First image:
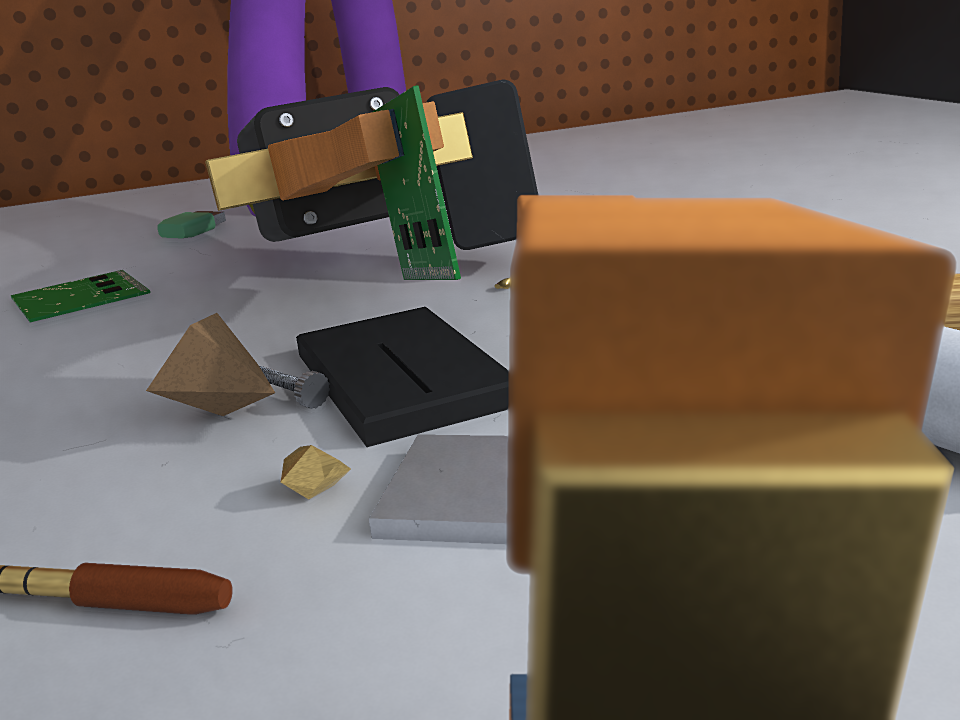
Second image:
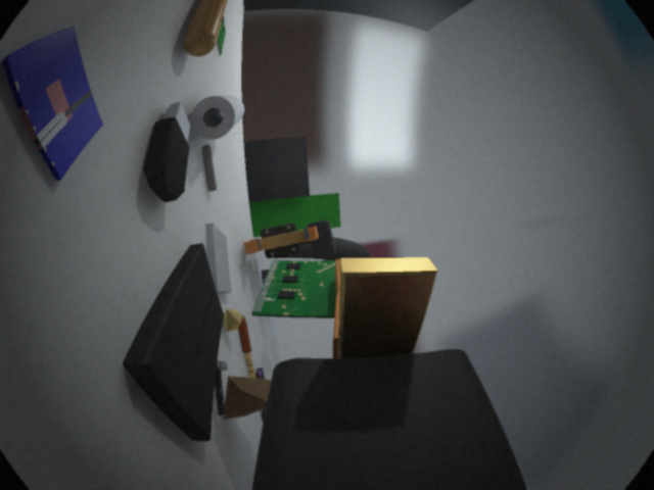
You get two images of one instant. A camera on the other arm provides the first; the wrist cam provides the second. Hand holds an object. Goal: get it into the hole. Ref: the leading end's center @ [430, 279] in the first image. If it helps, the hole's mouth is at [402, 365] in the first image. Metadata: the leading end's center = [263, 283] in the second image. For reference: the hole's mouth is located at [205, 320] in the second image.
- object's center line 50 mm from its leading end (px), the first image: [393, 115]
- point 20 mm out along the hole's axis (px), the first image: [395, 308]
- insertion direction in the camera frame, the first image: [0.09, 0.92, 0.37]
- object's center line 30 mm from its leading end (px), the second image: [320, 284]
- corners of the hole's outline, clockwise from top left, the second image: [212, 291], [213, 294], [197, 358], [196, 355]
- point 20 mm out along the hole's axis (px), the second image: [243, 316]
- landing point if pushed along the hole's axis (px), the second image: [206, 290]
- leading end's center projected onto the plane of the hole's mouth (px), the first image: [441, 375]

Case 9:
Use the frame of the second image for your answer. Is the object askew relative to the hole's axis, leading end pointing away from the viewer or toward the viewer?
away

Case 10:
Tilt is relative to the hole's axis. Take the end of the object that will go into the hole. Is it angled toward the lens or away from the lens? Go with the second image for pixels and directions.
Away from the lens

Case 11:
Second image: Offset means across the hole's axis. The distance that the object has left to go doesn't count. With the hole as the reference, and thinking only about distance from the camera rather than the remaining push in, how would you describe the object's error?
Further from the camera than the target

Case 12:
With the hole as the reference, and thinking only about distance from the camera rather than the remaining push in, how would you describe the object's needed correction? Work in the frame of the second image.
Closer to the camera

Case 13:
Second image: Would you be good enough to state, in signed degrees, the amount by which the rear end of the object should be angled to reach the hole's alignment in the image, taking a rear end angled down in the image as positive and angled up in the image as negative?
-9°

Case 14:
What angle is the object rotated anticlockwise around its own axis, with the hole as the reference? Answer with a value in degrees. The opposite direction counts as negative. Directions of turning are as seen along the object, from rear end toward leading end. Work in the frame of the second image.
1

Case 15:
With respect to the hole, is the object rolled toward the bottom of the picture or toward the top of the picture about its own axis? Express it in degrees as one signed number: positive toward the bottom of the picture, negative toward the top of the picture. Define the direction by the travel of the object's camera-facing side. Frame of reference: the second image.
1

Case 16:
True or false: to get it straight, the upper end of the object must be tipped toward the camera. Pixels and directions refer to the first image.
True

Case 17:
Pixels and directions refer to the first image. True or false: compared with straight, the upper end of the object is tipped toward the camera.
False
